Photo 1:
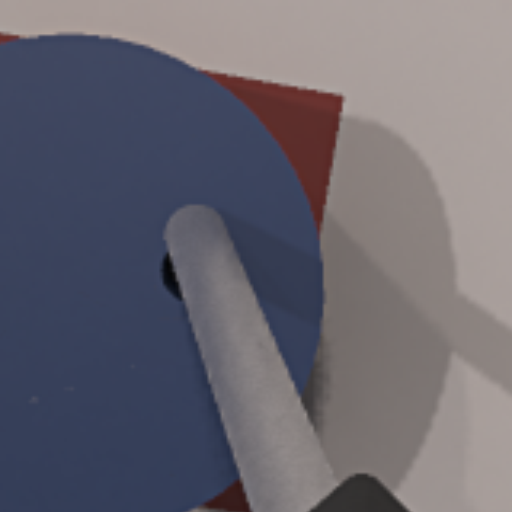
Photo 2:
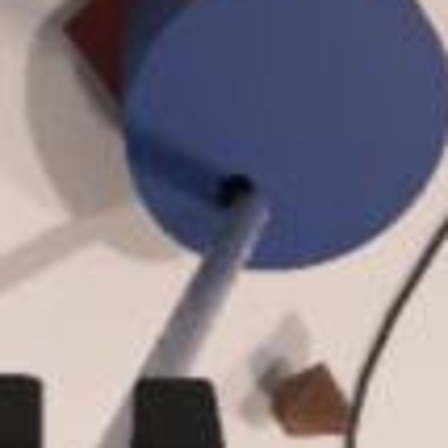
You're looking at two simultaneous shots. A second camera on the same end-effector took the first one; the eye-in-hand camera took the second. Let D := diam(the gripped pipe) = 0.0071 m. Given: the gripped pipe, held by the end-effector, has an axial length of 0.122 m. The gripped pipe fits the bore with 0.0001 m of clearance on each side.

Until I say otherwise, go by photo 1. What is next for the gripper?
Tilt the gripped pipe's back end 7.6° left and 16.6° up in the image, pivoting on its tip. Move the gripped pipe 5 mm down in the image. Then slide it straight in.
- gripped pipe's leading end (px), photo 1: (195, 233)
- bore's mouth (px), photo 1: (192, 271)
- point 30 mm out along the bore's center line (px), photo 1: (187, 289)
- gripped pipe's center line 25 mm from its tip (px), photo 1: (224, 312)
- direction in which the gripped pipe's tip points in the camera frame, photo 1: [-0.24, -0.21, 0.95]
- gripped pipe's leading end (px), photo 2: (249, 210)
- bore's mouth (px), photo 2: (235, 191)
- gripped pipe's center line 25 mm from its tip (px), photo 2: (222, 263)
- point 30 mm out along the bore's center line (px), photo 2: (251, 275)
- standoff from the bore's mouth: 1 mm
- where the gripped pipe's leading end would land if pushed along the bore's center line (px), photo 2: (249, 207)
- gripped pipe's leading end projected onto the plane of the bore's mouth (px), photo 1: (195, 233)
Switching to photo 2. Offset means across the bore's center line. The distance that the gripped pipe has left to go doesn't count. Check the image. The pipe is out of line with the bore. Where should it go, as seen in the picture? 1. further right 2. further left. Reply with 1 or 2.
2
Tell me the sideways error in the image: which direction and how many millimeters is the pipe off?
Right, 2 mm
